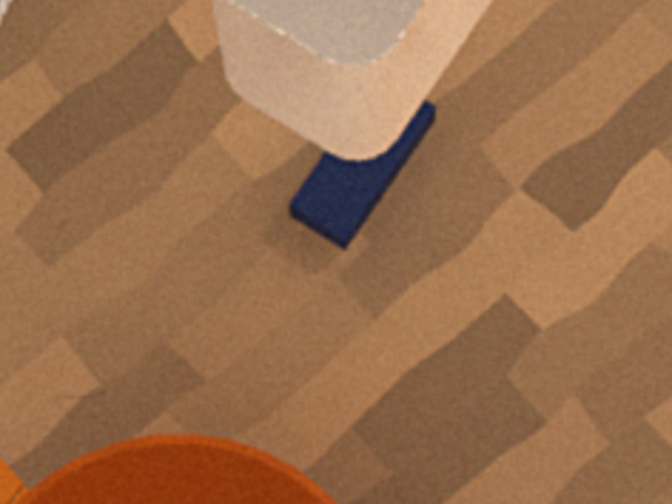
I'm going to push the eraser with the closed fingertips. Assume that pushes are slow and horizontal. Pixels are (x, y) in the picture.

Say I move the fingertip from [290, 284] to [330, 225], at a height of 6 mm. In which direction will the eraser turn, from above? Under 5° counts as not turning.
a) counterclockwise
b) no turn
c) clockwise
b
